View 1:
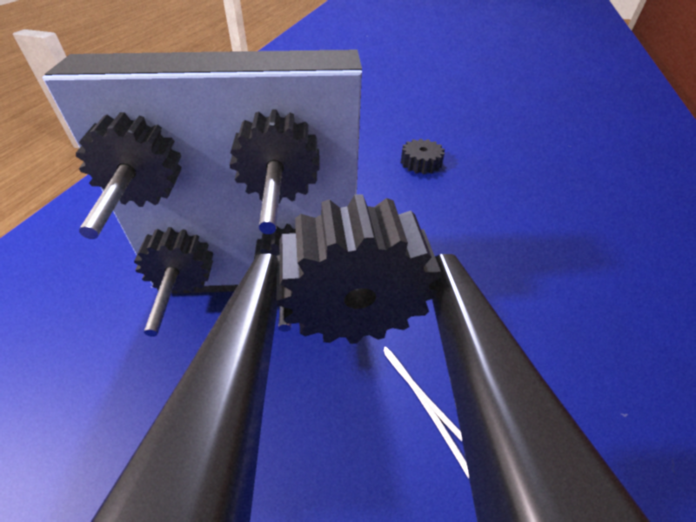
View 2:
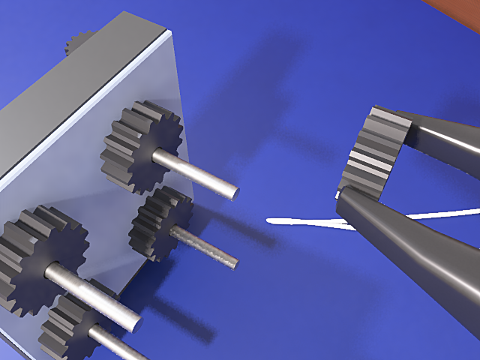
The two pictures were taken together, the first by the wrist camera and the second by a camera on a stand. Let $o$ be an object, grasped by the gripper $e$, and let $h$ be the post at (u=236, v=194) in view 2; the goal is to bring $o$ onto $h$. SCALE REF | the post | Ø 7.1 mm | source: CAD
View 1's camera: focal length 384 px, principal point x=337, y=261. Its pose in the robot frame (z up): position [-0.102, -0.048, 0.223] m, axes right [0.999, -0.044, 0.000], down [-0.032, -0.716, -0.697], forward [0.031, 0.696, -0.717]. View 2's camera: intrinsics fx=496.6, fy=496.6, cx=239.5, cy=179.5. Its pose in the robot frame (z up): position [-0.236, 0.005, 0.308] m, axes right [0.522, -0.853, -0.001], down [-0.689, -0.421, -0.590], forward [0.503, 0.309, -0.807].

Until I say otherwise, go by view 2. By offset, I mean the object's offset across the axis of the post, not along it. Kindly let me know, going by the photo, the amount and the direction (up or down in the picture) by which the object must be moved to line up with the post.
Down, 39.4 mm
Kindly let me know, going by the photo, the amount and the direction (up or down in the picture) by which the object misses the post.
Up, 39.4 mm
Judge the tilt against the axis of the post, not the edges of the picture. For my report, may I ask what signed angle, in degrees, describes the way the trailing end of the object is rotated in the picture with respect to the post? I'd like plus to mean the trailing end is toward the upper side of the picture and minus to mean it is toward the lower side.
+2.8°
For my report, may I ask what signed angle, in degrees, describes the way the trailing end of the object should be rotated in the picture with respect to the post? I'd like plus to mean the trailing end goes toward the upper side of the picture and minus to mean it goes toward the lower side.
-2.8°
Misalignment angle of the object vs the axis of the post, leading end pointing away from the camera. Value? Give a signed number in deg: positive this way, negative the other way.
-2.2
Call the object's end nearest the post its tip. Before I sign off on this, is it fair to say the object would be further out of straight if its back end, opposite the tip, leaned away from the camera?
Yes
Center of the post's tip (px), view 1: x=267, y=227
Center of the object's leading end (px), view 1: x=352, y=255
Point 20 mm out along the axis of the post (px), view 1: x=262, y=262
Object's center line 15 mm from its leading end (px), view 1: x=359, y=294
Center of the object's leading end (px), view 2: x=355, y=153
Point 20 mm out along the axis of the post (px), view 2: x=273, y=213
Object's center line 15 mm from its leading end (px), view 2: x=389, y=166
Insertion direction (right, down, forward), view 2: [-0.85, -0.42, 0.31]
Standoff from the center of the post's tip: 41.3 mm
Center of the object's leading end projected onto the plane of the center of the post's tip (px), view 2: x=272, y=116
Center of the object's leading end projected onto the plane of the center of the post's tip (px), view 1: x=344, y=177
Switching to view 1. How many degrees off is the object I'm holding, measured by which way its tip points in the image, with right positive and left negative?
-3.5°
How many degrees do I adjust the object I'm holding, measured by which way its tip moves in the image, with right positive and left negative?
3.5°
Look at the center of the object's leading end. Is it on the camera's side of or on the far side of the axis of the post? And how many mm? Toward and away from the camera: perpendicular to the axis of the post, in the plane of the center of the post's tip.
Camera's side, 26.1 mm
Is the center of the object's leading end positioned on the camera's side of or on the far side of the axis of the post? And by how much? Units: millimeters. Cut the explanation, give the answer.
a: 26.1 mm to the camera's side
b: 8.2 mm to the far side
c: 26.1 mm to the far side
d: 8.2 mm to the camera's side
a
